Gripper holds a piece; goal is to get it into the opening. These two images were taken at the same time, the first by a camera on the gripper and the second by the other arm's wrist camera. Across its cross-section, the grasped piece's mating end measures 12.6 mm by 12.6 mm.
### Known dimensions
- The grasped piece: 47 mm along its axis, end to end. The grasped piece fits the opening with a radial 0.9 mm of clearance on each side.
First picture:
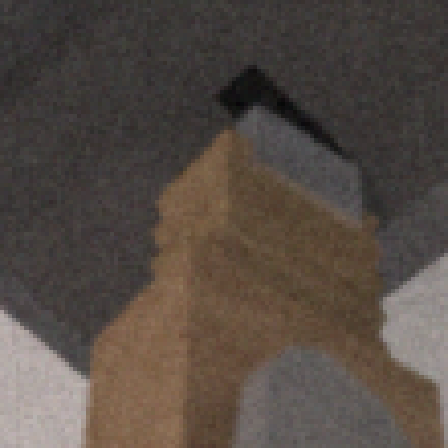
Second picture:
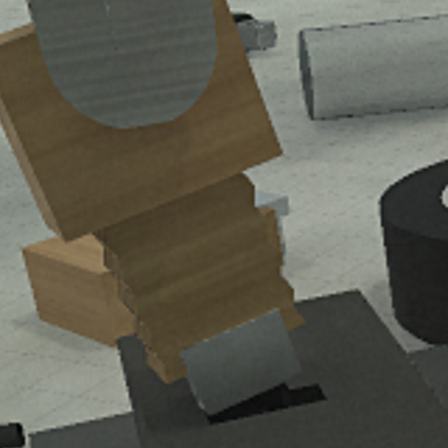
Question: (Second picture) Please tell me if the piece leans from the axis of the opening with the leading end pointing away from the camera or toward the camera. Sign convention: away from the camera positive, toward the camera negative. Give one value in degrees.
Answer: -4

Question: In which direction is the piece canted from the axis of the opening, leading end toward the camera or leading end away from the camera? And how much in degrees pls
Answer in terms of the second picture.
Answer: Toward, 4 degrees

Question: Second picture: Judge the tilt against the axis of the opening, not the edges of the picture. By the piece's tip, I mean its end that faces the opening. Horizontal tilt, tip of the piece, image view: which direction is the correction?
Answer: Left

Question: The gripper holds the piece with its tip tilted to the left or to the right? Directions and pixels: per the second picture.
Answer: The tip is tilted to the right.

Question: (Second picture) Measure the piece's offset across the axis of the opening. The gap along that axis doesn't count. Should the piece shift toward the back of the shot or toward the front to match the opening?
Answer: Toward the back

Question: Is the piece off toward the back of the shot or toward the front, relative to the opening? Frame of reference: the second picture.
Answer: Toward the front

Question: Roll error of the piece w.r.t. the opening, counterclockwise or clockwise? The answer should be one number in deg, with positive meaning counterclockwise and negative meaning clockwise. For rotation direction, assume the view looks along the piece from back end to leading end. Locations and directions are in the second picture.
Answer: 7

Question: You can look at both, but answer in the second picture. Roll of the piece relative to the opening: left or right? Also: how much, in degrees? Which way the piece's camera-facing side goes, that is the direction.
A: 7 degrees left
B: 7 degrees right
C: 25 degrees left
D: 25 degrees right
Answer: B

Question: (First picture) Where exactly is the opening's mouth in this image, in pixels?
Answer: [251, 157]

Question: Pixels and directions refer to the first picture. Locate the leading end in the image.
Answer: [267, 173]

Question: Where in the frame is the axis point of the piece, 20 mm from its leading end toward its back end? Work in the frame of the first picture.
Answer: [268, 319]

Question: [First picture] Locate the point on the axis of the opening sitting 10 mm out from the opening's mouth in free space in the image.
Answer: [243, 207]

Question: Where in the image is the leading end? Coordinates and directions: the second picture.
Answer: [242, 383]

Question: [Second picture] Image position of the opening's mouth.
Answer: [258, 390]

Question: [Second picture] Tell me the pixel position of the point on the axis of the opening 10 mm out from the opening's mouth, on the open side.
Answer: [244, 315]

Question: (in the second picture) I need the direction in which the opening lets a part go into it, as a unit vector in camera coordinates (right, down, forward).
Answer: [0.10, 0.88, 0.47]

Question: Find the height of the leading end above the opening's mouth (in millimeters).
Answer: 1.6 mm

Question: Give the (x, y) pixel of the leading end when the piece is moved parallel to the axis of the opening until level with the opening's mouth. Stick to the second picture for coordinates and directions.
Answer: [244, 395]

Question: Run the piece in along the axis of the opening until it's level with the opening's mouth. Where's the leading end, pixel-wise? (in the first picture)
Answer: [268, 165]
